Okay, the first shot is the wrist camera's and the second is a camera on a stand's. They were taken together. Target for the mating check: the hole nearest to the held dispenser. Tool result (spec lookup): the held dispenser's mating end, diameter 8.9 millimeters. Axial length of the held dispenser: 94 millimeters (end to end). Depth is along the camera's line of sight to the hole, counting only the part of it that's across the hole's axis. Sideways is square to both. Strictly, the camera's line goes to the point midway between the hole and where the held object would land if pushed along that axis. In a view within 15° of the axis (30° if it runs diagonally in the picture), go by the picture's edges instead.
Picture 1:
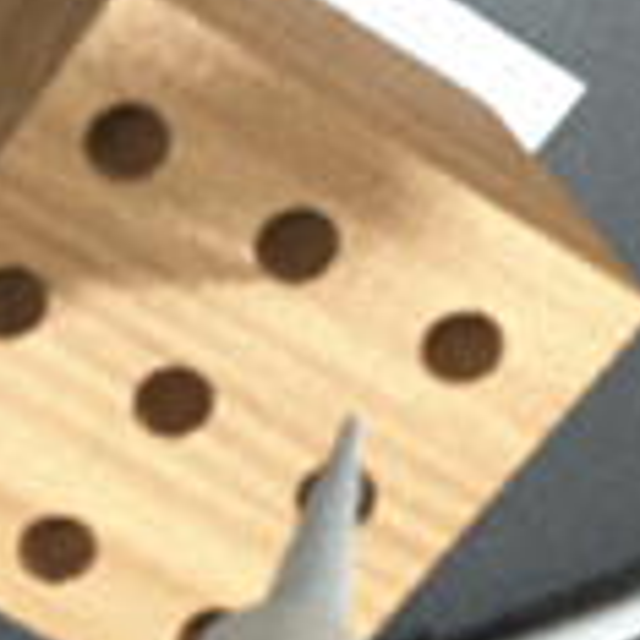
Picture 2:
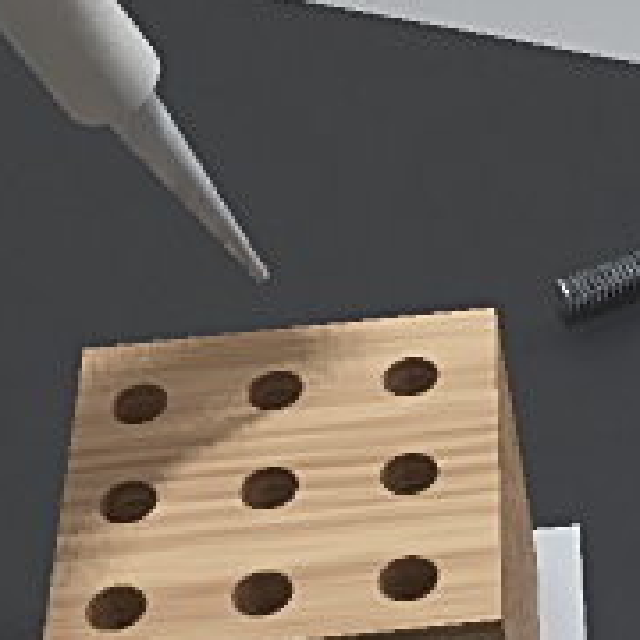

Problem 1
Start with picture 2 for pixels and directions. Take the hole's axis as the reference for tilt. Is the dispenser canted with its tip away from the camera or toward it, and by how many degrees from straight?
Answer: Tip away from the camera, 6°
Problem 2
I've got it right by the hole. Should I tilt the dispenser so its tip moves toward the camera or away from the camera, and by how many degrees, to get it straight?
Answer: Tip toward the camera, 6°
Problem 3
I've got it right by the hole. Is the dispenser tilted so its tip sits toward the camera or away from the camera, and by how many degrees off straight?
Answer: Tip away from the camera, 6°
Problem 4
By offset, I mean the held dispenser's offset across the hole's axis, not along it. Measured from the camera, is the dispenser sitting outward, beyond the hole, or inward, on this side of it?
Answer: Inward
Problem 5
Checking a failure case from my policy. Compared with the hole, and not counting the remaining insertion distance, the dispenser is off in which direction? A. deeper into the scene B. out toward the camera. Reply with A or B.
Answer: B
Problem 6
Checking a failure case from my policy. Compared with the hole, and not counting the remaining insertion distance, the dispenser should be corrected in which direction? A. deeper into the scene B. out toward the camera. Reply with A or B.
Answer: A
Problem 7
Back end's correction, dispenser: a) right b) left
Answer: a
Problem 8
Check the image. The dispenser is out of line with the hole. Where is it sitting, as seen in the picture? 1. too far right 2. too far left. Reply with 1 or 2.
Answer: 1
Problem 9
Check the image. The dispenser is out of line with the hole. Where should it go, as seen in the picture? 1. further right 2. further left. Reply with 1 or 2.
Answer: 2
